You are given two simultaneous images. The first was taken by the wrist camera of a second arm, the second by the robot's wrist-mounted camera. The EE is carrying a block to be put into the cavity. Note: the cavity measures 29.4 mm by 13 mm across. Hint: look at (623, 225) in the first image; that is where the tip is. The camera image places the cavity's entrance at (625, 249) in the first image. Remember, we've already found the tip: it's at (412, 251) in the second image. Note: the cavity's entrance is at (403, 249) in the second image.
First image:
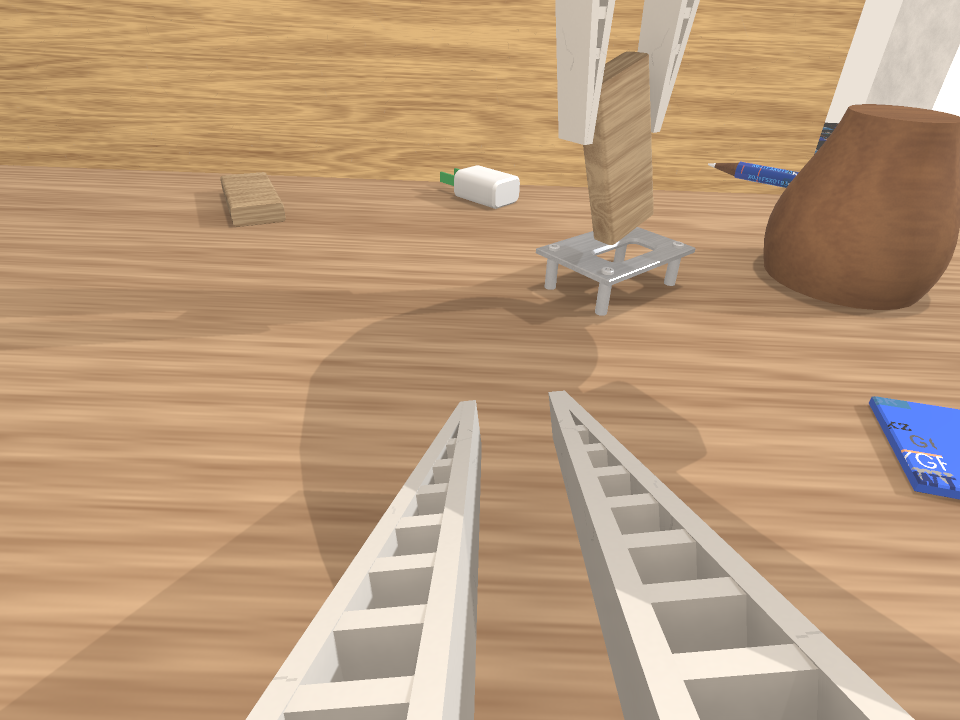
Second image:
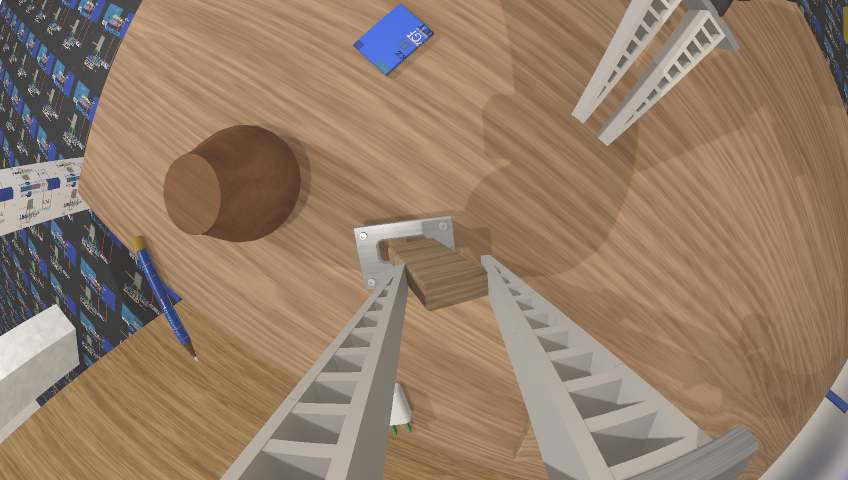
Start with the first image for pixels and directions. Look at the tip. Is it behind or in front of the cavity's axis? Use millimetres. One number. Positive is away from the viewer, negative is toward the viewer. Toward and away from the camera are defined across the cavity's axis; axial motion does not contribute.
-7
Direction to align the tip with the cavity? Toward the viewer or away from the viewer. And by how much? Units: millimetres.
away, 7 mm
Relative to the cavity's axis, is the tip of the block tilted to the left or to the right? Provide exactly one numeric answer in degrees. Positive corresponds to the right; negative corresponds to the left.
12
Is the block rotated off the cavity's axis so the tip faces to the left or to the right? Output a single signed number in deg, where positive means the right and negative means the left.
12
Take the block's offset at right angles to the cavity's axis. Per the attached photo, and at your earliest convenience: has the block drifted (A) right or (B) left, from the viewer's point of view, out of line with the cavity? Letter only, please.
B
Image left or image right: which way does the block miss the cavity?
Image left
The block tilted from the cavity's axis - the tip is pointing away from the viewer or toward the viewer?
away
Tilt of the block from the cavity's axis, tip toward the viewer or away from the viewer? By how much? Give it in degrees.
away, 15°
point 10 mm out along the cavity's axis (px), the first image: (629, 227)
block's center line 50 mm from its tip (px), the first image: (615, 105)
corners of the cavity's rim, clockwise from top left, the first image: (591, 252), (634, 237), (658, 246), (615, 262)
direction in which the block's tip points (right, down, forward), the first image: [0.23, 0.69, 0.69]
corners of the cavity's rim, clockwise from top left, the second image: (377, 241), (426, 236), (428, 256), (380, 262)
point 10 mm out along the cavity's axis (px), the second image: (401, 254)
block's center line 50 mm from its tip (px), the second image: (445, 280)
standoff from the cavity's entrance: 13 mm
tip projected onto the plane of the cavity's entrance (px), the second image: (413, 245)
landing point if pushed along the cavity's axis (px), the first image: (618, 254)
